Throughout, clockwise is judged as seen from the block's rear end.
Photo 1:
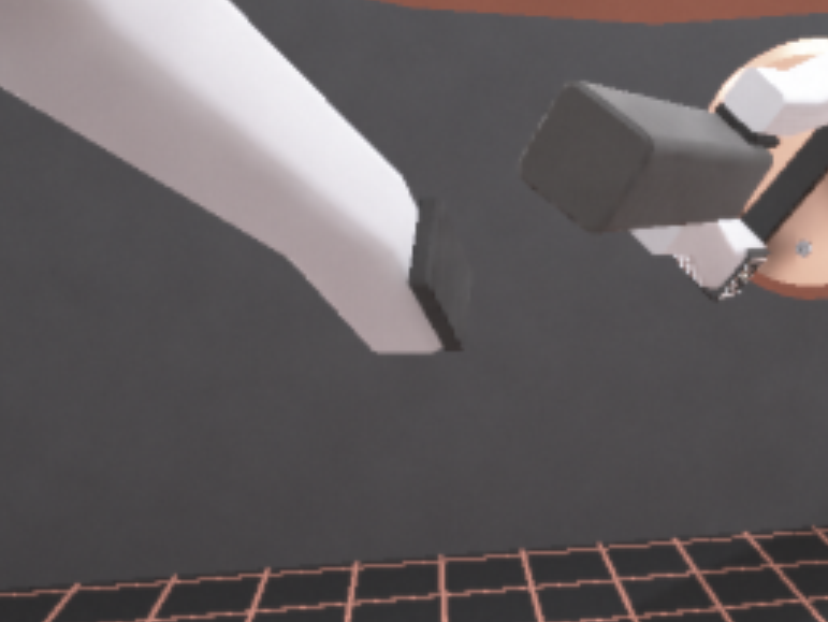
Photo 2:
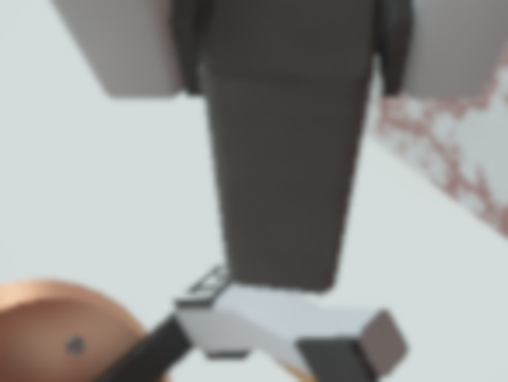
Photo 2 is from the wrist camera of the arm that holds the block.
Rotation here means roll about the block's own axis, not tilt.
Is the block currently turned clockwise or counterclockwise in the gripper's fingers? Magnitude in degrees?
clockwise, 6°
